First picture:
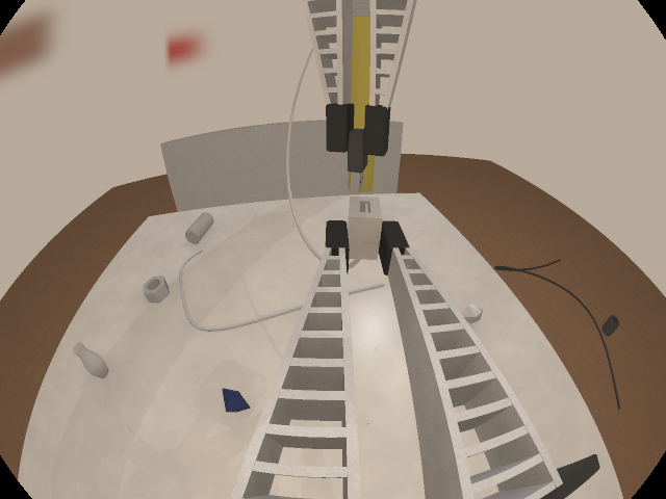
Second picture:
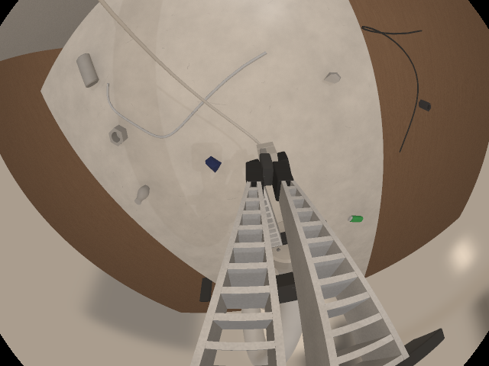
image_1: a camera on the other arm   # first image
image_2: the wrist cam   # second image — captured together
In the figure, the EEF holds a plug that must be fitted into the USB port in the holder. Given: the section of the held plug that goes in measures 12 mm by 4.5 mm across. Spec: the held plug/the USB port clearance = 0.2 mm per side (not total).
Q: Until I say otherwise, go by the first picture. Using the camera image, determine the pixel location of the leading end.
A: [356, 189]
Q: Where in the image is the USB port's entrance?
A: [364, 206]
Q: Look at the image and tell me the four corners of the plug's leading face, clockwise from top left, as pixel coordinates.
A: [355, 185], [363, 186], [358, 194], [349, 193]
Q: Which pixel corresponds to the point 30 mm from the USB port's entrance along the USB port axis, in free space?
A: [368, 145]
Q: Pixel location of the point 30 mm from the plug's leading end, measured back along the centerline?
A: [359, 133]
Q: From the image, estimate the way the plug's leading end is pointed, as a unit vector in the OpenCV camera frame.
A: [0.00, 0.82, 0.58]
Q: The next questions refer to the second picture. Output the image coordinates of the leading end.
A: [262, 154]
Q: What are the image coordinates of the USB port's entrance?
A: [269, 166]
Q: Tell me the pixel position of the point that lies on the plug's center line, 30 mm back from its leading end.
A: [267, 176]
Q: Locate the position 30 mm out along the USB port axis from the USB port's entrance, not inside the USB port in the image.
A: [275, 188]
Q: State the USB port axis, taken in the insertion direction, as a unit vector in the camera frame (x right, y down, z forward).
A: [-0.01, -0.57, 0.82]
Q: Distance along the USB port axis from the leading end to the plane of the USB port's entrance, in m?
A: 0.003 m
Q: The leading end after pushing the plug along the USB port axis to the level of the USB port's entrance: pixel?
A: [262, 153]
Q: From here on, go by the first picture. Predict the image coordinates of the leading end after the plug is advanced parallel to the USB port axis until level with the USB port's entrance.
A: [356, 195]
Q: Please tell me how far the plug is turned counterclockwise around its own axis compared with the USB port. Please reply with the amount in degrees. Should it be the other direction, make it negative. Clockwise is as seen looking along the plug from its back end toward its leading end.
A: -12
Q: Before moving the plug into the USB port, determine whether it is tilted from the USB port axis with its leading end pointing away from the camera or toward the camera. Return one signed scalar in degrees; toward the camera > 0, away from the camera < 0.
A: 0
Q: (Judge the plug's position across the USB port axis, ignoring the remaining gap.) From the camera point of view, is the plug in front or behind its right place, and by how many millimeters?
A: Behind, 13 mm
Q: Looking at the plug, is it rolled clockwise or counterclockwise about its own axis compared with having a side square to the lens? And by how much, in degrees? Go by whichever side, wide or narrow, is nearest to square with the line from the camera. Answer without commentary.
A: clockwise, 11 degrees
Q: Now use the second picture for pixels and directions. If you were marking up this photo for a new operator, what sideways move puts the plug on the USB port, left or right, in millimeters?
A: Right, 3 mm
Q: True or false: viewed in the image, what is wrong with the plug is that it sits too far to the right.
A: False
